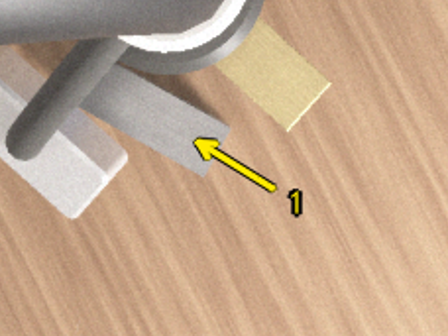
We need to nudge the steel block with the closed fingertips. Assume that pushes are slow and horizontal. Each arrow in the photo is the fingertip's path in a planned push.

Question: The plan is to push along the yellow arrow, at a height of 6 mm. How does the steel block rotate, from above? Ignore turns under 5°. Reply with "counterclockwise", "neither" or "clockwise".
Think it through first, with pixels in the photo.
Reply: The push goes from [272, 188] to [198, 142].
In the photo, it goes mostly left.
The center of mass is at [150, 113].
The push's line passes through the center of mass.
Pushing left, through the center of mass, slides it with almost no turn.
Answer: neither
